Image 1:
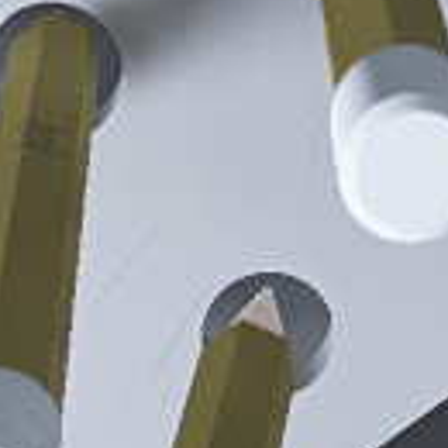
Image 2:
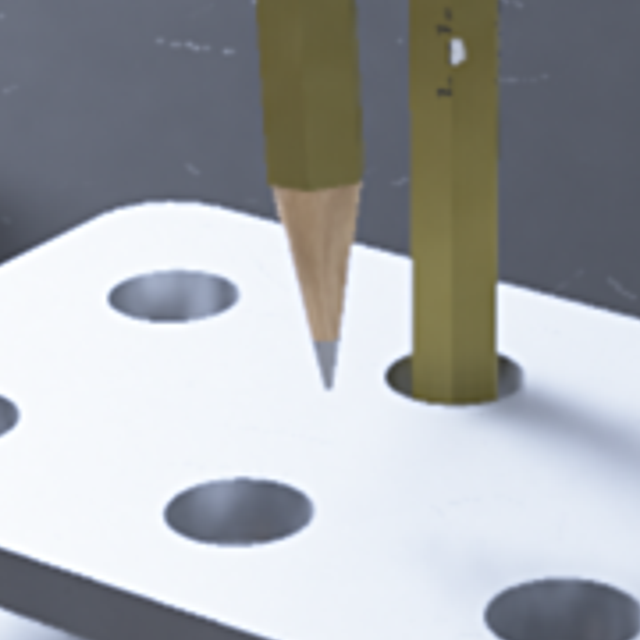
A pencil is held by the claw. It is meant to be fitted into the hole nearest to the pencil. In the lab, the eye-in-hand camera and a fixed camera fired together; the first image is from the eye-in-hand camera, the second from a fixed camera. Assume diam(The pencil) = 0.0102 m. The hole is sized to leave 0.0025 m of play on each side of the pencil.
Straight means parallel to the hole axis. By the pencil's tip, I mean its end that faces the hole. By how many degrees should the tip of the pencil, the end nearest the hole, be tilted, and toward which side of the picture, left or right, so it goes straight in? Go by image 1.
6.6° to the left
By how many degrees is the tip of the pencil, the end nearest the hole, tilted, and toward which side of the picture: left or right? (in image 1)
6.6° to the right
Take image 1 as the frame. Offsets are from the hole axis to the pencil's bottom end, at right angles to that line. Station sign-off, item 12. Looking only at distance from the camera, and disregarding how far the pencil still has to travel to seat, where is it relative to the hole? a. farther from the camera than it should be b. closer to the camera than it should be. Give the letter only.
b
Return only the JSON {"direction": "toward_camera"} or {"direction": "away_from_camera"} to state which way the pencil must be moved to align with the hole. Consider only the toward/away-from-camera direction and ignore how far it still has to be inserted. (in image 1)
{"direction": "away_from_camera"}
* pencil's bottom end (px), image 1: (267, 291)
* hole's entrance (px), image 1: (268, 336)
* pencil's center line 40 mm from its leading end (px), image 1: (229, 440)
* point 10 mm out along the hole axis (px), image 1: (270, 369)
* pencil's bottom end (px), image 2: (328, 388)
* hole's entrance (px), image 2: (239, 511)
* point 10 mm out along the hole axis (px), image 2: (236, 420)
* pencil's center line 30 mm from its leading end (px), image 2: (311, 90)
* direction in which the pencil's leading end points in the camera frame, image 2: [0.05, 0.94, 0.34]
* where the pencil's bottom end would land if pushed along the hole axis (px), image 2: (330, 496)
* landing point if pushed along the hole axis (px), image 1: (264, 255)
